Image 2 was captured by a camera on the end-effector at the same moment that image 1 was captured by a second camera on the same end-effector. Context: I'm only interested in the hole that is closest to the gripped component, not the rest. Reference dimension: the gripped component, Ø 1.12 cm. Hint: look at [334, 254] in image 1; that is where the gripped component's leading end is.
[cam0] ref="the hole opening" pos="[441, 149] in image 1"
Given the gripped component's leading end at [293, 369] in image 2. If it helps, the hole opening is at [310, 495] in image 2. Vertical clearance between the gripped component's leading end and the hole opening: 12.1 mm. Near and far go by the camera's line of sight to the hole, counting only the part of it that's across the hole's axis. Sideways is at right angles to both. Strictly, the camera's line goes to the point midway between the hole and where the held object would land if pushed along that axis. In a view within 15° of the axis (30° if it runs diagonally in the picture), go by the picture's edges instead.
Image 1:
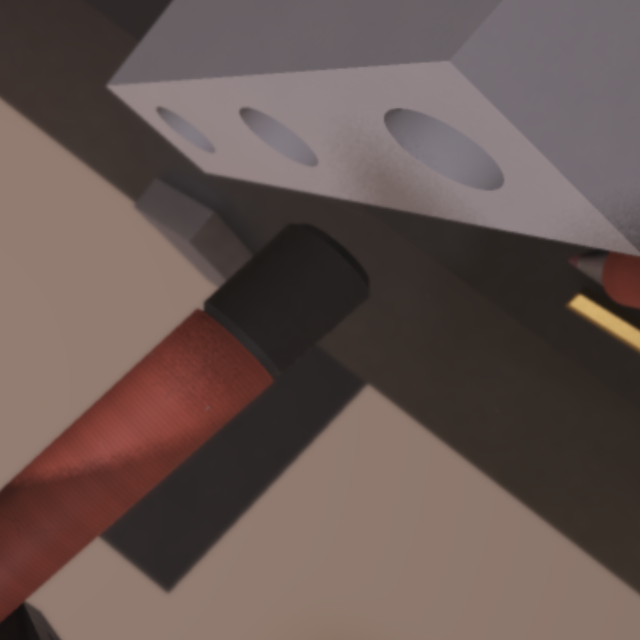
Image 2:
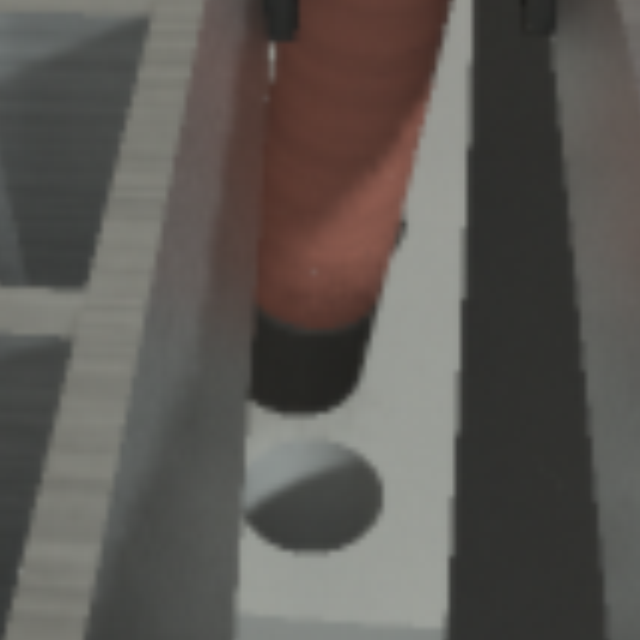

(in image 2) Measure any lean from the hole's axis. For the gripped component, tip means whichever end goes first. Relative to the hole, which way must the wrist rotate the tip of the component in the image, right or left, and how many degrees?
Right, 7 degrees
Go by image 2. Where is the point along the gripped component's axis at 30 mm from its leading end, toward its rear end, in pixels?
[340, 135]
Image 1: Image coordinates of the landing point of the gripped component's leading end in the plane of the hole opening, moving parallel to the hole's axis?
[420, 159]
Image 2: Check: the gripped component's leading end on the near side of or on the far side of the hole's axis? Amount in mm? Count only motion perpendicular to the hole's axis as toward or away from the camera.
Far side, 5 mm
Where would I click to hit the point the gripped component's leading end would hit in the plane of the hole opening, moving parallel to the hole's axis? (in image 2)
[294, 445]
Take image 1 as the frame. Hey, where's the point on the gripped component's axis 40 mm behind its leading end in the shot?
[54, 506]
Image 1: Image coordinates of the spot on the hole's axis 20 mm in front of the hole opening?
[292, 314]
